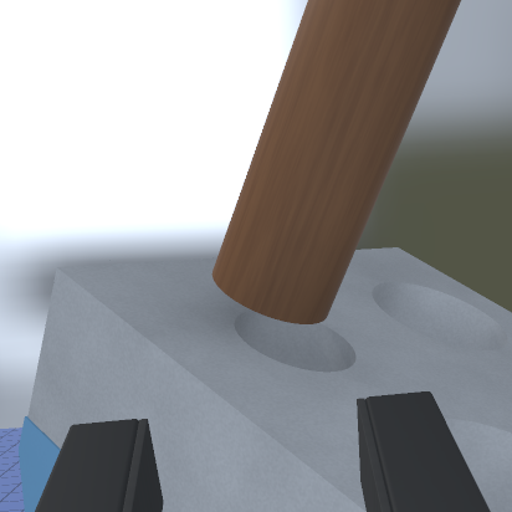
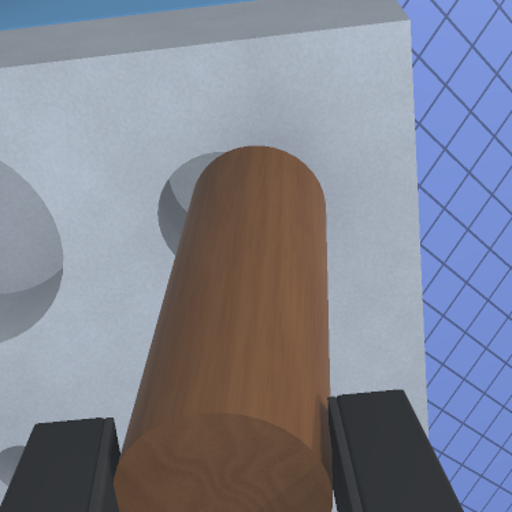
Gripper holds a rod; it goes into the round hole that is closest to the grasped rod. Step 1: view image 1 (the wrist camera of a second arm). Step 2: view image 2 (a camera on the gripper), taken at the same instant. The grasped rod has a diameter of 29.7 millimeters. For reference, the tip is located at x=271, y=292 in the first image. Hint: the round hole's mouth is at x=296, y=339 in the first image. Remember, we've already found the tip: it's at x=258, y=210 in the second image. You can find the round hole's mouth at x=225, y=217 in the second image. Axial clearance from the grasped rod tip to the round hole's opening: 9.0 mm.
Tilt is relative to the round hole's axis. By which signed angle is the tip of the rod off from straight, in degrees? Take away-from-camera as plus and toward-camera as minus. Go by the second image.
-3°
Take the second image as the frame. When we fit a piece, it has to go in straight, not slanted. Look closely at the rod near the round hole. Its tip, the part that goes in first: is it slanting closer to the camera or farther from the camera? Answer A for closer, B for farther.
A
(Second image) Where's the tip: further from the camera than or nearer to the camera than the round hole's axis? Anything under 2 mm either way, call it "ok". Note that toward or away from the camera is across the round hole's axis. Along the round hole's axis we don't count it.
nearer
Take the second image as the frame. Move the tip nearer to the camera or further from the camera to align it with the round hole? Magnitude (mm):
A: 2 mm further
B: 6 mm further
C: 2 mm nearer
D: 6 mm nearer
B
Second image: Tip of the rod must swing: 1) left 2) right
1
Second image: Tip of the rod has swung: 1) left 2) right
2
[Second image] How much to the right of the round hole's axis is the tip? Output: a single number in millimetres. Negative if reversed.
7
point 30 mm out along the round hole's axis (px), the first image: x=333, y=226
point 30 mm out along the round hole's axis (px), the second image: x=220, y=274
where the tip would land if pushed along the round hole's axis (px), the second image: x=258, y=195
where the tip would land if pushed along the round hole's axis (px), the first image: x=260, y=324
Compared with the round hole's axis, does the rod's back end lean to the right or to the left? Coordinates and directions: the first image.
right
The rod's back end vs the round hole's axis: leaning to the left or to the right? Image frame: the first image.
right
